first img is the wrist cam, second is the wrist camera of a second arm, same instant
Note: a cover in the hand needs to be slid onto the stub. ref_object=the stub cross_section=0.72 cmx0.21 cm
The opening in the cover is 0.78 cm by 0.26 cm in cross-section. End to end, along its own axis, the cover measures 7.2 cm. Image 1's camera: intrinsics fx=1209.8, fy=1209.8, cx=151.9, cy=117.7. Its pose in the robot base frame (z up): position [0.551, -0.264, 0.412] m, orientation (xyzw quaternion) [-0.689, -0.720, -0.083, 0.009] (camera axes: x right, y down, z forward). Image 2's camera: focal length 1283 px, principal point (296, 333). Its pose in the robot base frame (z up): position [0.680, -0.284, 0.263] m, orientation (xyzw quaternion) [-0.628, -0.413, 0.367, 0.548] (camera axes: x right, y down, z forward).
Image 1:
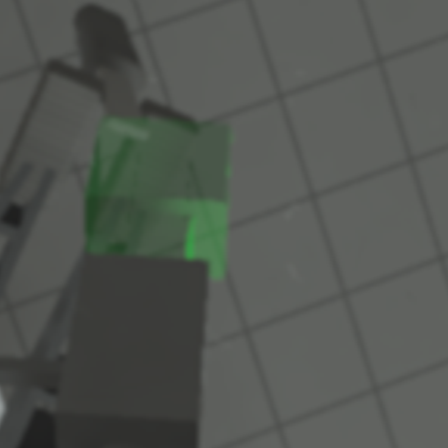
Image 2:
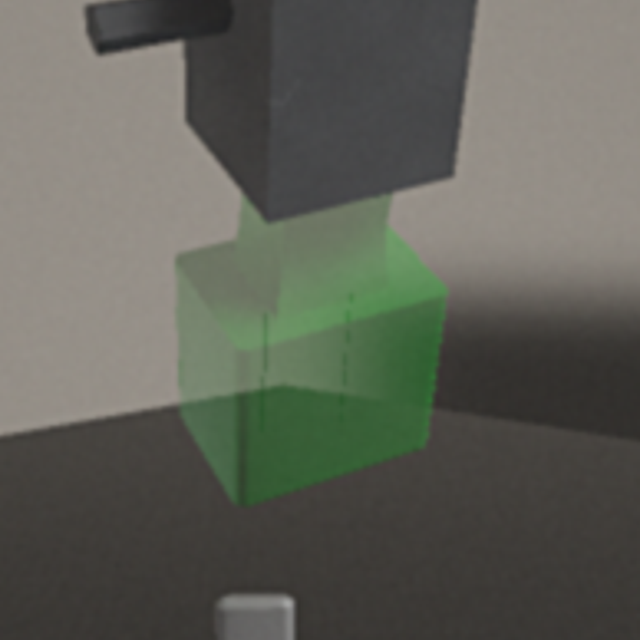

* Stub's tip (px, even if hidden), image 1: (127, 128)
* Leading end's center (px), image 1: (165, 156)
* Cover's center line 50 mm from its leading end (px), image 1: (131, 429)
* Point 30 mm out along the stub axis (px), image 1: (139, 177)
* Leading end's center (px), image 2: (301, 429)
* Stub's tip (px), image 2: (254, 598)
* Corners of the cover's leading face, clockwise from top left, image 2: (176, 410), (357, 356), (429, 448), (237, 512)
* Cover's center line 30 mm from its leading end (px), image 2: (316, 144)
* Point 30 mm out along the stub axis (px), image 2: (249, 282)
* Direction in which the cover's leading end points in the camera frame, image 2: [-0.04, 0.77, 0.64]
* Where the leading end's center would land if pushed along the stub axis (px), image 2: (302, 591)
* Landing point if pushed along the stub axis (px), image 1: (156, 132)
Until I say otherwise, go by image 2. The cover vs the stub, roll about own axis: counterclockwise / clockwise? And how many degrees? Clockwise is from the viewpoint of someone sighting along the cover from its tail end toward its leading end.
Counterclockwise, 24°
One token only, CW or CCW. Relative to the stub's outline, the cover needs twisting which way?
CW
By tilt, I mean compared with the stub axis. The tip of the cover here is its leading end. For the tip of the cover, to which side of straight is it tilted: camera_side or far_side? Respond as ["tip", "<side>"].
["tip", "far_side"]
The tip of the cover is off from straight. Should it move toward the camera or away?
toward
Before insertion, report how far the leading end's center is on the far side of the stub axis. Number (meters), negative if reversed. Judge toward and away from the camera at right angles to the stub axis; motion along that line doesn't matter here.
+0.001
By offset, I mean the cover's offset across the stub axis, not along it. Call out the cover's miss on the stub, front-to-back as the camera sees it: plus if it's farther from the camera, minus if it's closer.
+1 mm
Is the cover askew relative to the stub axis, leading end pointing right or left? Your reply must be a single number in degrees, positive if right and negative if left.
-2
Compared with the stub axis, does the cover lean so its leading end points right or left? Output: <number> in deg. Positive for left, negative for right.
+2
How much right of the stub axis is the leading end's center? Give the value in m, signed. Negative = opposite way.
+0.004
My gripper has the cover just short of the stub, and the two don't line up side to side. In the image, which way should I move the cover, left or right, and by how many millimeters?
Left, 4 mm
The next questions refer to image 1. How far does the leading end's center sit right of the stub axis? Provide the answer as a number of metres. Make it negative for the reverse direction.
+0.005
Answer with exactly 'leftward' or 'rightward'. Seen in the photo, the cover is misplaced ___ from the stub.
rightward
